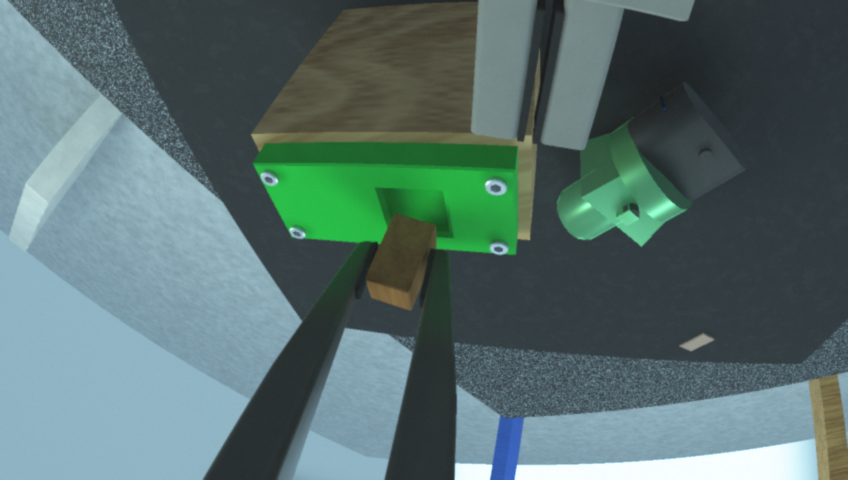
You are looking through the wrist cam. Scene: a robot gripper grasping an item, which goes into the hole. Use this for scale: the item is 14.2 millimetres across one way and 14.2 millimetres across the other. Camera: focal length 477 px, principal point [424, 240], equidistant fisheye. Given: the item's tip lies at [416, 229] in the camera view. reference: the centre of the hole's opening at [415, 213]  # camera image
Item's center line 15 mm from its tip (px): [400, 268]
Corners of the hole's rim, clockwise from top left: [380, 190], [442, 193], [449, 235], [392, 231]
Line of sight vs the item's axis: 61°
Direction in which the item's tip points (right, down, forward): [0.34, -0.82, 0.47]
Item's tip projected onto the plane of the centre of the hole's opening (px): [417, 225]
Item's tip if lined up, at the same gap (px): [414, 218]

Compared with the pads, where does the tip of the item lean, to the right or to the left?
Right

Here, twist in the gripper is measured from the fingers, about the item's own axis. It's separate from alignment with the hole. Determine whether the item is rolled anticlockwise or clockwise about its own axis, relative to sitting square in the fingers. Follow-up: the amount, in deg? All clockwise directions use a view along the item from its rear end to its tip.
1° anticlockwise

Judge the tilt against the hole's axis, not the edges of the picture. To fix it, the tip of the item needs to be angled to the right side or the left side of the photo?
It needs to be angled to the left side.

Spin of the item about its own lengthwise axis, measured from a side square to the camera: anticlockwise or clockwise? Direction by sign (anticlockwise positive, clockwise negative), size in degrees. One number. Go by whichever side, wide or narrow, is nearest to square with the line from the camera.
15

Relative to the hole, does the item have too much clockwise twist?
Yes.

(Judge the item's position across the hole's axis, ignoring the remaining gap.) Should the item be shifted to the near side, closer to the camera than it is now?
Yes

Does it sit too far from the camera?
Yes.

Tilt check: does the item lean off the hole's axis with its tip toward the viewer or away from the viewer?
Toward

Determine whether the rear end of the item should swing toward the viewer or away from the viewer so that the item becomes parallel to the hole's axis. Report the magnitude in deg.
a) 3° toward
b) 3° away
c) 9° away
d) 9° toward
d
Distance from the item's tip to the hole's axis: 5.7 mm
